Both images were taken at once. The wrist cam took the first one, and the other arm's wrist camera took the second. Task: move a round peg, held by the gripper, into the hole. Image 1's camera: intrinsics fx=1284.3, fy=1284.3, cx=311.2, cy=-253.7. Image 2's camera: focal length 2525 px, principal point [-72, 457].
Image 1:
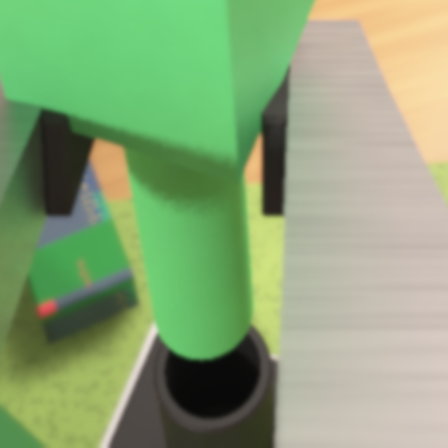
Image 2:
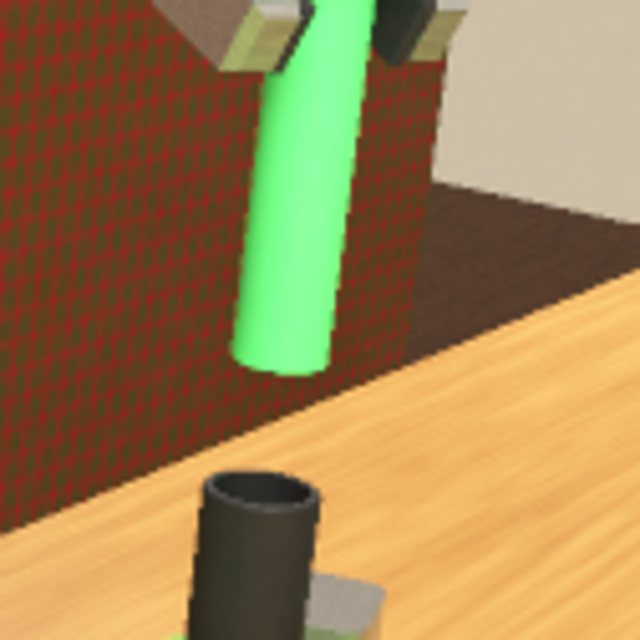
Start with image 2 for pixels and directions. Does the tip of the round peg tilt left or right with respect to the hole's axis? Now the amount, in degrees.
0°
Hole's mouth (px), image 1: [212, 368]
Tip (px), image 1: [203, 307]
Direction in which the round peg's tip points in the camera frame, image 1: [0.00, 0.75, 0.66]
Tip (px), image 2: [278, 358]
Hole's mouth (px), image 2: [262, 488]
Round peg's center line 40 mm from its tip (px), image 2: [319, 34]
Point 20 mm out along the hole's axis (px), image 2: [280, 335]
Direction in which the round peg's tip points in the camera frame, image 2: [-0.07, 0.94, 0.34]
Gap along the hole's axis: 17.0 mm
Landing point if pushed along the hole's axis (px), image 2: [263, 487]
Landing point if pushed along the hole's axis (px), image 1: [211, 368]
